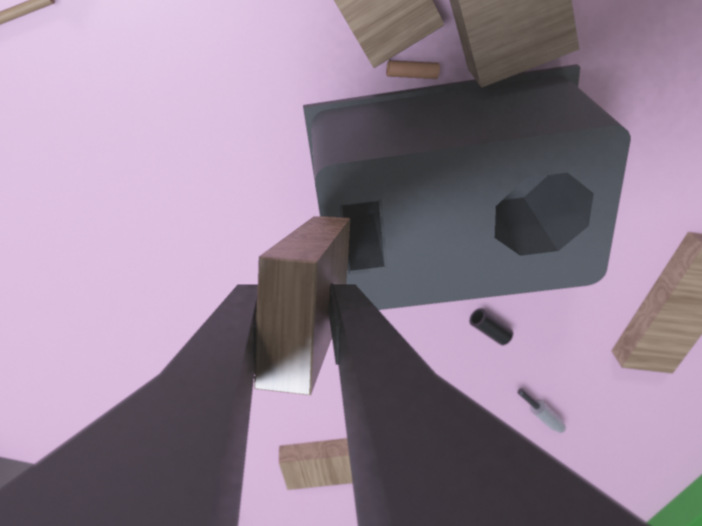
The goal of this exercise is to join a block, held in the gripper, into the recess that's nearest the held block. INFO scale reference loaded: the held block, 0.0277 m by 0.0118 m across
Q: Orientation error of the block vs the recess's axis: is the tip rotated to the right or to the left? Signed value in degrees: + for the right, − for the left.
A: 6

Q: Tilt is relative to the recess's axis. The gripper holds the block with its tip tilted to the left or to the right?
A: The tip is tilted to the right.

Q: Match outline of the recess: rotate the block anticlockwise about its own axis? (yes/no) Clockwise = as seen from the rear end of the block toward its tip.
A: yes

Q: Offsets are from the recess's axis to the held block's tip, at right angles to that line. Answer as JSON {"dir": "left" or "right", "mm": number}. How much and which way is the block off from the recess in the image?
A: {"dir": "left", "mm": 12.4}

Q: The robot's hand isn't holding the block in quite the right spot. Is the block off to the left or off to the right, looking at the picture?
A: It's off to the left.

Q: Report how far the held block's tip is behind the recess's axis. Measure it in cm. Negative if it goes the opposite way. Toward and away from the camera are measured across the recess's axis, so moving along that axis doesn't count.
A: -0.35

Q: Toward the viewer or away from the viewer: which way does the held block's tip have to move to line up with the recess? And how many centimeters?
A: 0.35 cm away

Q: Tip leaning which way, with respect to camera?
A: Away from the camera.

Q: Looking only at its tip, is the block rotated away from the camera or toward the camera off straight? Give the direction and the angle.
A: Away from the camera, 28°
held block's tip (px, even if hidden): (329,258)
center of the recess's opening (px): (364,238)
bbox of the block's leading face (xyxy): [311, 217, 348, 299]
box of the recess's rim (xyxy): [342, 202, 385, 272]
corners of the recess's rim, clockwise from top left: (342,207), (379,202), (385,268), (350,272)
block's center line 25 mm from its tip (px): (319,274)
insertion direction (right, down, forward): [0.00, -0.55, 0.83]
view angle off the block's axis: 12°
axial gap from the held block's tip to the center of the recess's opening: 1.36 cm
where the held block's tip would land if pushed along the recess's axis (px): (327,235)
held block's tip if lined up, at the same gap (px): (368,262)
